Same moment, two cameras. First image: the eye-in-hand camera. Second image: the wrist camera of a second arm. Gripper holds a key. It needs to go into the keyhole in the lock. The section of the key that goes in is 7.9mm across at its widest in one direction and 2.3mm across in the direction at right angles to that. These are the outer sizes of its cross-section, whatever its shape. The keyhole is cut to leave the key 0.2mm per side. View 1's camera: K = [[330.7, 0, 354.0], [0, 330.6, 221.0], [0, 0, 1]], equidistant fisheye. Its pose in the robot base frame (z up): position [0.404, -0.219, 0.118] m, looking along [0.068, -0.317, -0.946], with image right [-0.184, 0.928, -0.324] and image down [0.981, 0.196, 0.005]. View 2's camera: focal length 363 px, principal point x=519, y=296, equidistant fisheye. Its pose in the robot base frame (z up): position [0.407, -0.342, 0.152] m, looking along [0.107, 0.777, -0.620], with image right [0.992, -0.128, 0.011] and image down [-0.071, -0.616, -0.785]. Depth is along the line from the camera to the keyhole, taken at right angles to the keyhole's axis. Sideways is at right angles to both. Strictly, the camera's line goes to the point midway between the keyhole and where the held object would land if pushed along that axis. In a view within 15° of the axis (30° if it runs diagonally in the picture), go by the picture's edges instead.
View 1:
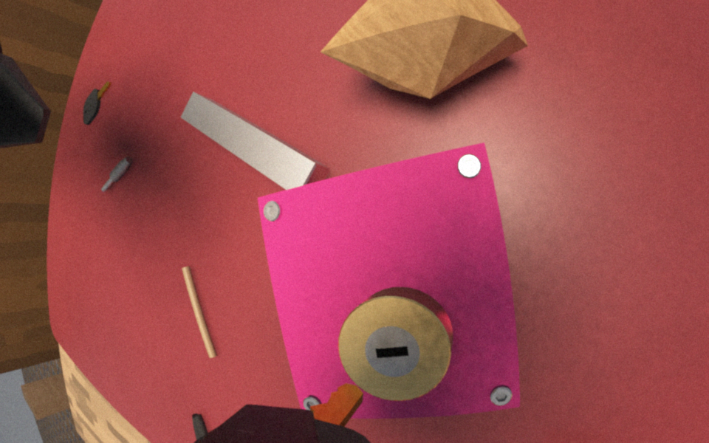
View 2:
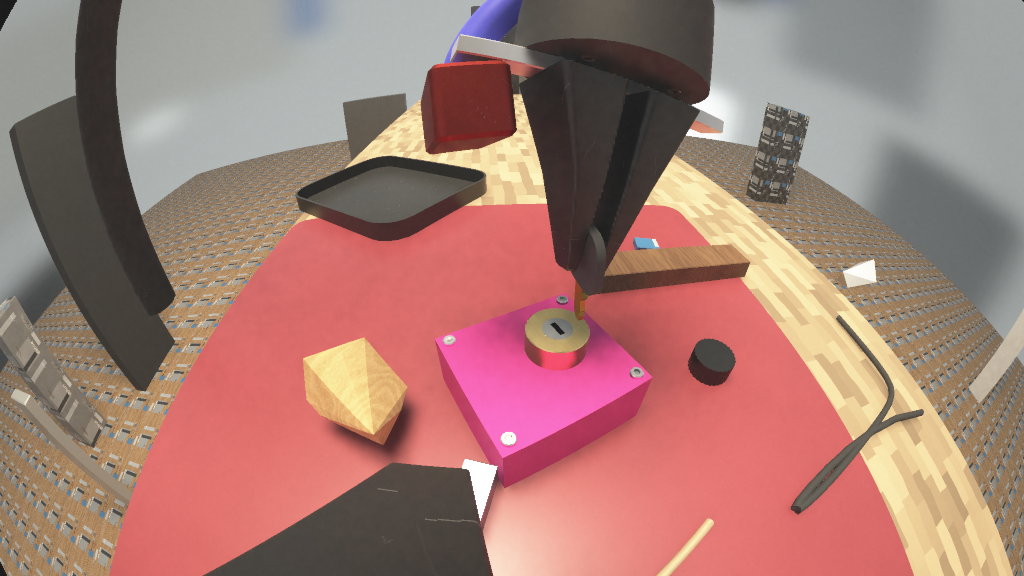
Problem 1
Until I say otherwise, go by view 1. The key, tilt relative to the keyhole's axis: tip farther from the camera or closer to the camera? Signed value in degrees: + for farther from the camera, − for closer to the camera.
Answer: 3

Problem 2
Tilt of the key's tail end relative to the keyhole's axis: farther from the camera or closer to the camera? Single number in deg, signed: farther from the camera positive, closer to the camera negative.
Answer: -3

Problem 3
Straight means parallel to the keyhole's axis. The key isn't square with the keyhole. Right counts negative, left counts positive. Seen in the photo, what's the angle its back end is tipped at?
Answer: 2°

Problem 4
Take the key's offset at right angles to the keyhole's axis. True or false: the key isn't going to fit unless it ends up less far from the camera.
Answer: True

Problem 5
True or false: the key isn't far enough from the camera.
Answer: False

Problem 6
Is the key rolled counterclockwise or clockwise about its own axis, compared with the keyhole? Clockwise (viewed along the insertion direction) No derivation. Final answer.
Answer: clockwise

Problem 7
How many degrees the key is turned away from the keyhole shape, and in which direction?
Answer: 14° clockwise
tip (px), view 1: x=350, y=388
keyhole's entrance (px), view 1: x=391, y=352
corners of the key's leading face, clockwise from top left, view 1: x=346, y=383, x=355, y=385, x=355, y=393, x=345, y=391
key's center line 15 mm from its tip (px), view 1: x=324, y=418
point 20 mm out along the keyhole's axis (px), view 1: x=368, y=389
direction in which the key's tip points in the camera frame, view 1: [0.33, 0.05, 0.94]
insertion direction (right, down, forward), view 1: [0.32, 0.00, 0.95]
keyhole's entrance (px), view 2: x=557, y=328
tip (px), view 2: x=579, y=318
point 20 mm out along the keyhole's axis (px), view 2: x=561, y=292
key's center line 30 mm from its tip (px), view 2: x=584, y=257
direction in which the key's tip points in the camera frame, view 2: [0.04, 0.77, 0.63]
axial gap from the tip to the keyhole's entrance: 10.5 mm
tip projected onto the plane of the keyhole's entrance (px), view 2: x=576, y=336
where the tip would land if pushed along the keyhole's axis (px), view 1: x=364, y=370

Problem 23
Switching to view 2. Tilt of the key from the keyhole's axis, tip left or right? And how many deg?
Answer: right, 3°

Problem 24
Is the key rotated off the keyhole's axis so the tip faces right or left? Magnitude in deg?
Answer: right, 3°
